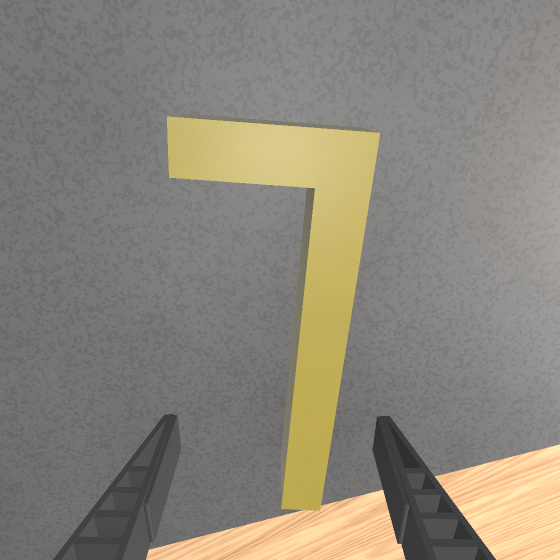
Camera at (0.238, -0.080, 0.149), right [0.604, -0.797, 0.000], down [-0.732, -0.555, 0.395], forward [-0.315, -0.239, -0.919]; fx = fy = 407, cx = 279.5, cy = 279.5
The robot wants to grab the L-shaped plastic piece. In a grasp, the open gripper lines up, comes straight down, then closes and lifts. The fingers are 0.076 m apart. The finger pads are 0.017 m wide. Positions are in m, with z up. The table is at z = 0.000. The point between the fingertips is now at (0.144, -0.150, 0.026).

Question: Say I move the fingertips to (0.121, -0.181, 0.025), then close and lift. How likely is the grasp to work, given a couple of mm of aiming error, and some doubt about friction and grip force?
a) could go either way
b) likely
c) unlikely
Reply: b
